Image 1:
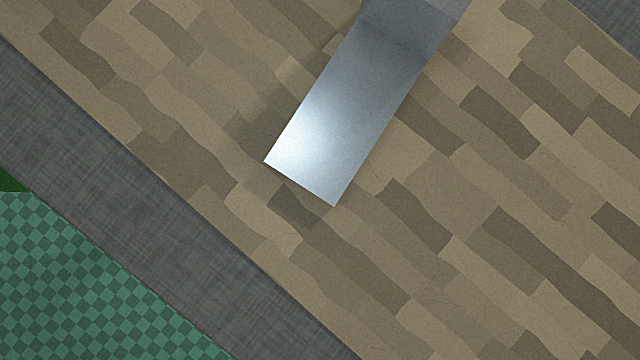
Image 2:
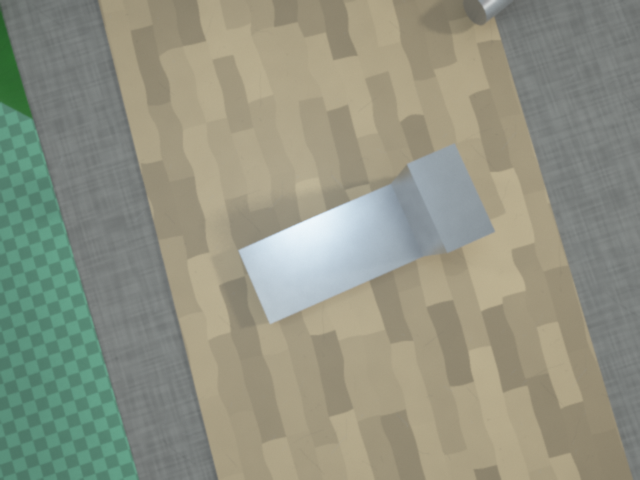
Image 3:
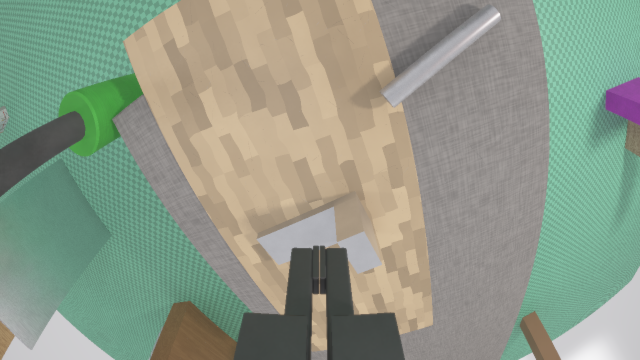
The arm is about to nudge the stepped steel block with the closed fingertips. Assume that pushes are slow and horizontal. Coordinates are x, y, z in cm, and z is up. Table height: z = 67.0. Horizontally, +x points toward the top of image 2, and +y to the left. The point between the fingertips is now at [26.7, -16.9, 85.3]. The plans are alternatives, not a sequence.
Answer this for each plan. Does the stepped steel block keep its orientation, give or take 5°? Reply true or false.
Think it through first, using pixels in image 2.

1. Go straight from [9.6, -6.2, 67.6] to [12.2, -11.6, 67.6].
Center of mass: [390, 226]
Path: [211, 307] to [294, 267]
Looking along the push, its line passes 0.3 cm left of the center of mass.
That leaves almost no lever to turn it.
Answer: true

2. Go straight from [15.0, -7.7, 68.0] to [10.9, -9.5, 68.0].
Center of mass: [390, 226]
Path: [233, 223] to [260, 287]
Looking along the push, its line passes 9.0 cm right of the center of mass.
Pushing on the right turns it counterclockwise.
Answer: false
